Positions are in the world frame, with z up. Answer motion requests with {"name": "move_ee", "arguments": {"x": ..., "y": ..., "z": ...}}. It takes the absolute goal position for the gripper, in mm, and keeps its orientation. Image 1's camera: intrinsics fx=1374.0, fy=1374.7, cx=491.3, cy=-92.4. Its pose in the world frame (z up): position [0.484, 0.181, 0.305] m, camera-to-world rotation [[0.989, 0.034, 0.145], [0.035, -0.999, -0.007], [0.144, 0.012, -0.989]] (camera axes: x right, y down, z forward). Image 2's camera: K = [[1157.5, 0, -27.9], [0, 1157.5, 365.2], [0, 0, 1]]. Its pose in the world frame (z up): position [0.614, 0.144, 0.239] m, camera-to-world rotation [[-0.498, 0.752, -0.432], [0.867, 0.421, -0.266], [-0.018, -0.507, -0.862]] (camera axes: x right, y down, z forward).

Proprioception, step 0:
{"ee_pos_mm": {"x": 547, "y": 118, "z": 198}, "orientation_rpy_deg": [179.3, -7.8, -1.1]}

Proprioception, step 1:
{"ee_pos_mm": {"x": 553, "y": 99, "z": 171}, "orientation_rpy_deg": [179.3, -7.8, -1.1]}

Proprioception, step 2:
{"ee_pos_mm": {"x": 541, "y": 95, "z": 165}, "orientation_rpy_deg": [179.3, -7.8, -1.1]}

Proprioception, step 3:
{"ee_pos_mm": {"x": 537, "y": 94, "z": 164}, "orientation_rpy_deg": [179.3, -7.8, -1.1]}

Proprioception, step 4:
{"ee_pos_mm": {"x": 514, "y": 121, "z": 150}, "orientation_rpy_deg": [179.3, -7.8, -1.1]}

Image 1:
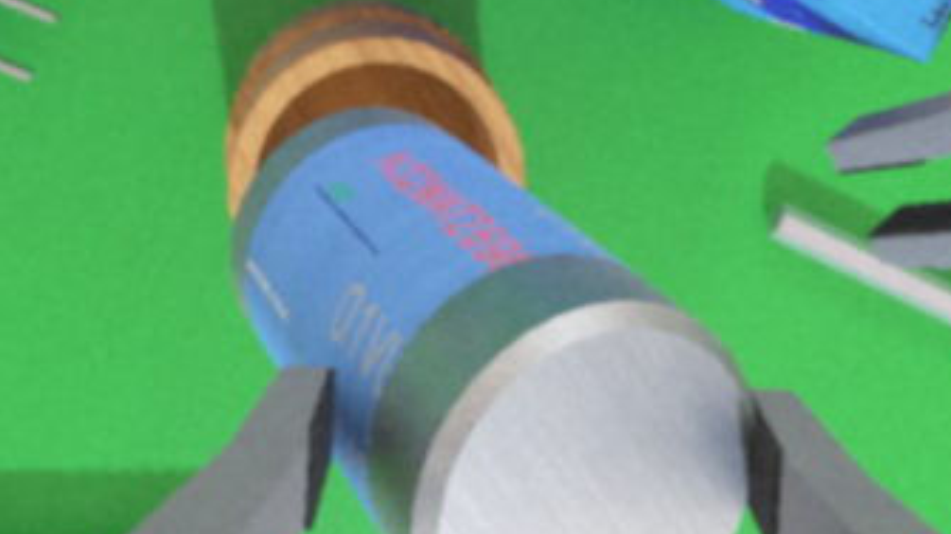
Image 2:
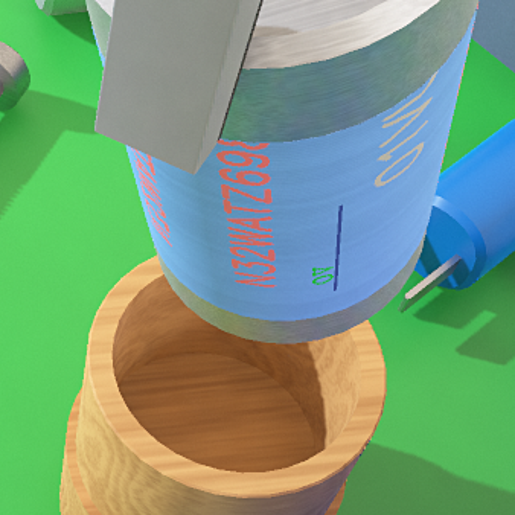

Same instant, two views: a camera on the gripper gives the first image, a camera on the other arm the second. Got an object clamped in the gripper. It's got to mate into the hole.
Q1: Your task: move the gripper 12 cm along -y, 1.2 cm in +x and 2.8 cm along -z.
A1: {"name": "move_ee", "arguments": {"x": 526, "y": 1, "z": 122}}
